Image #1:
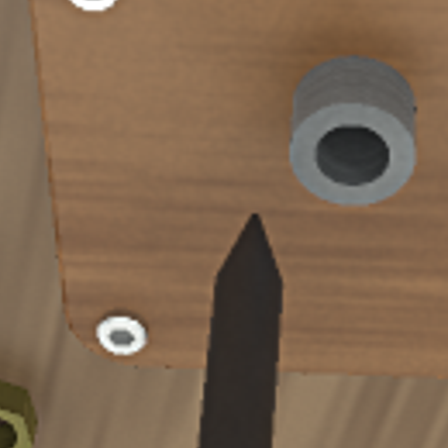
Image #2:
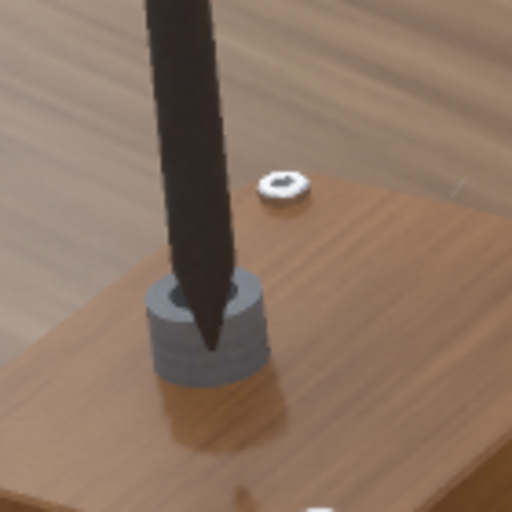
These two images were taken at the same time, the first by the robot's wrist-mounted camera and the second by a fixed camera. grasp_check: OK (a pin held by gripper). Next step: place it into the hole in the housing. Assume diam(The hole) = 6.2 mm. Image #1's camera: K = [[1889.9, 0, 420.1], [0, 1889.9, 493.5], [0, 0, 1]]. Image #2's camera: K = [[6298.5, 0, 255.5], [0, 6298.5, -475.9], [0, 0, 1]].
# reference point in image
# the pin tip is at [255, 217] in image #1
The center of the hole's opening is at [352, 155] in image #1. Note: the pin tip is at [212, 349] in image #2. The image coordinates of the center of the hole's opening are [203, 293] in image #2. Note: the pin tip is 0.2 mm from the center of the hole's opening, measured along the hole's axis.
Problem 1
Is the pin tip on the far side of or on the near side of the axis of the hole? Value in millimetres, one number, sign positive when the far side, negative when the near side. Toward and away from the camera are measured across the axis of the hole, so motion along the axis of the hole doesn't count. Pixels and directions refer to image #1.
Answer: 7
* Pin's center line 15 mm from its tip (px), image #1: [244, 341]
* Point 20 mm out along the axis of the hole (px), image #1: [346, 319]
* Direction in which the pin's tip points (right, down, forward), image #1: [0.00, -0.75, 0.66]
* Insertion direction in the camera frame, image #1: [0.00, -0.73, 0.68]
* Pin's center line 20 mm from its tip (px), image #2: [192, 145]
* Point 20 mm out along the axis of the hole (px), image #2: [178, 91]
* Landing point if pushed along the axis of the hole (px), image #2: [212, 350]
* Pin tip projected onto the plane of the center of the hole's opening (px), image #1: [255, 216]
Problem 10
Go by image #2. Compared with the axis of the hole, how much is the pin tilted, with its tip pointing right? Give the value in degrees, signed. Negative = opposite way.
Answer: -1
